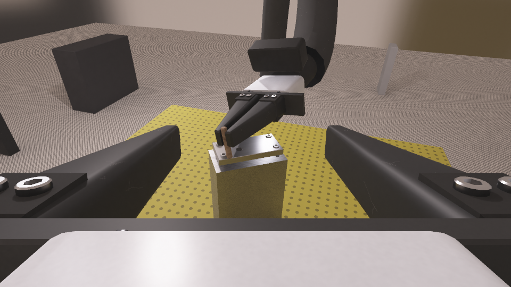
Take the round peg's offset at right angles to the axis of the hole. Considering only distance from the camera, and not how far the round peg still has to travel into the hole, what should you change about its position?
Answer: Move it farther from the camera
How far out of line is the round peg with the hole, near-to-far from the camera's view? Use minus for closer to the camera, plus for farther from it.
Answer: -14 mm
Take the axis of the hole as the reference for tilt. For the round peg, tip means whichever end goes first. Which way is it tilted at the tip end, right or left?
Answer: right
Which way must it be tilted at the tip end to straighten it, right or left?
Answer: left
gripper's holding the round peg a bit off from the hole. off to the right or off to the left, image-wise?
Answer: to the left
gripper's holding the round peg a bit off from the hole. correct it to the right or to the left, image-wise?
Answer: to the right
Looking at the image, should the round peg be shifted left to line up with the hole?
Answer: No
